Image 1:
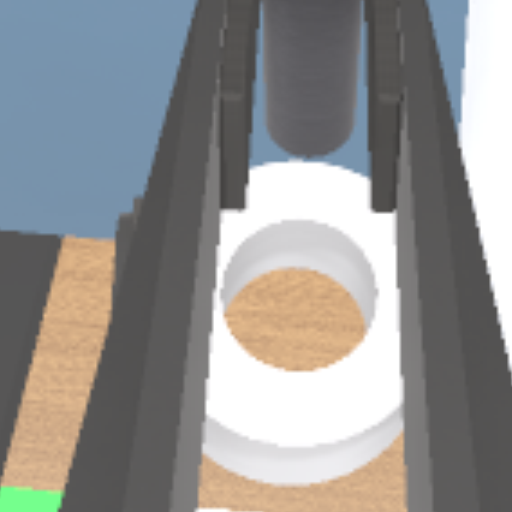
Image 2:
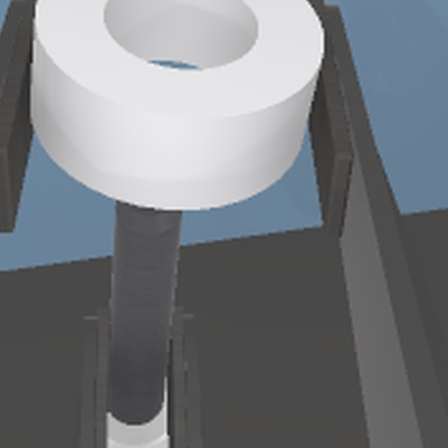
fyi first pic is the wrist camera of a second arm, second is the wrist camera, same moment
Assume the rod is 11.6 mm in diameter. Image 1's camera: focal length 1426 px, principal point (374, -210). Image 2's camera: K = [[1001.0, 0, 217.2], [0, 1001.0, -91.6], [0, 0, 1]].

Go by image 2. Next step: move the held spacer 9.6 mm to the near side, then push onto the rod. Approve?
No. That move goes the wrong way. Swing the held spacer's back end 3° left, pivoting on its leading end. Move the held spacer 9.6 mm to the far side. Then guide it straight on.
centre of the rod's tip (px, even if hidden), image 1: (310, 124)
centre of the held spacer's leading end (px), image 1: (299, 292)
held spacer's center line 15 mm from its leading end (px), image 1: (294, 335)
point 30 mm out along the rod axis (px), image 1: (307, 230)
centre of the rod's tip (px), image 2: (149, 199)
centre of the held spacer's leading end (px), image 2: (168, 107)
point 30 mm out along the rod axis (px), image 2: (160, 60)
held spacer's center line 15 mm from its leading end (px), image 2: (180, 26)
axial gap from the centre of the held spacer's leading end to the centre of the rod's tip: 28.9 mm
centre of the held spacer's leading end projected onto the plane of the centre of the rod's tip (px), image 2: (157, 244)
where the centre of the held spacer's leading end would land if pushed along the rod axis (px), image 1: (300, 194)
